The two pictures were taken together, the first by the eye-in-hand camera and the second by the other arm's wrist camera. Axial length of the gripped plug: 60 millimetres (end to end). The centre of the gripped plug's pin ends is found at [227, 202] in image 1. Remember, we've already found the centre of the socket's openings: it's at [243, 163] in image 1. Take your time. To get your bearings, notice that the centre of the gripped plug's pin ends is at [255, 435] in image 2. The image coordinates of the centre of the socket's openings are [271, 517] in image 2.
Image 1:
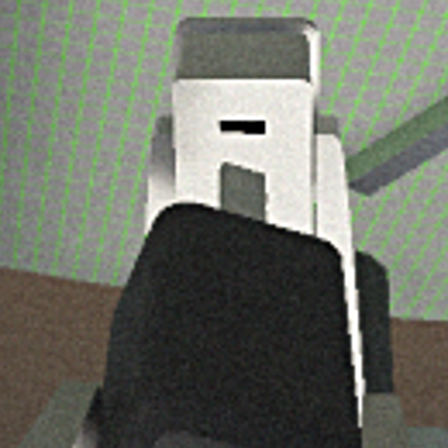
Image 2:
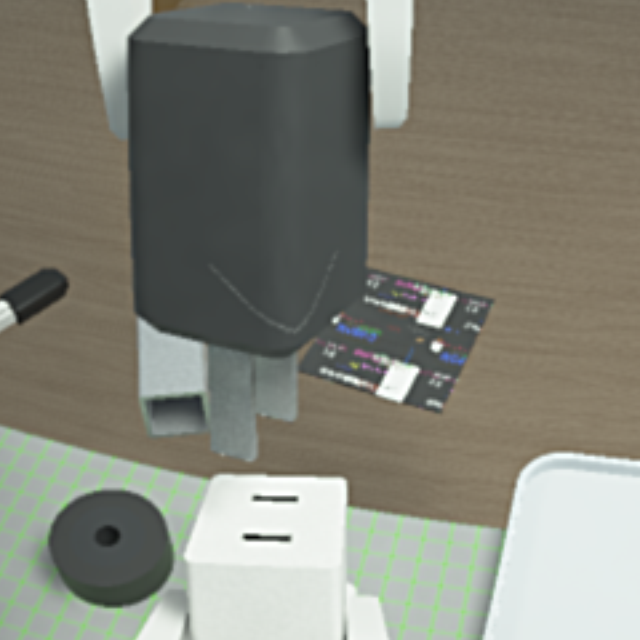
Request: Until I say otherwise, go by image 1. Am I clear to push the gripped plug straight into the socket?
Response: Not yet. Swing the gripped plug's rear end 7° toward the viewer, pivoting on its leading end. Roll it 21° anticlockwise, as seen from its rear end. Move the gripped plug 1.9 mm to the right. Then slide it straight in.
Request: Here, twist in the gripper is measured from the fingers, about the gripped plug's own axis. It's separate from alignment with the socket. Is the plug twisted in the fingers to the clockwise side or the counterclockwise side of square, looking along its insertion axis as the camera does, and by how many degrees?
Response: the clockwise side, 22 degrees
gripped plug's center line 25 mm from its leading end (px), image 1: [225, 312]
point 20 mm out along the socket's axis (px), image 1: [239, 226]
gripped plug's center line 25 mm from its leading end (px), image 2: [253, 274]
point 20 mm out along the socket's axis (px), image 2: [267, 393]
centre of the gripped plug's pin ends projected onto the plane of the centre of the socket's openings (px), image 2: [258, 516]
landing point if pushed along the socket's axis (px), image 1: [231, 162]
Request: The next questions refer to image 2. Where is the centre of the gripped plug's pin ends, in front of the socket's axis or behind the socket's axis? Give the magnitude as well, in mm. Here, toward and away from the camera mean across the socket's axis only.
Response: 0.4 mm behind
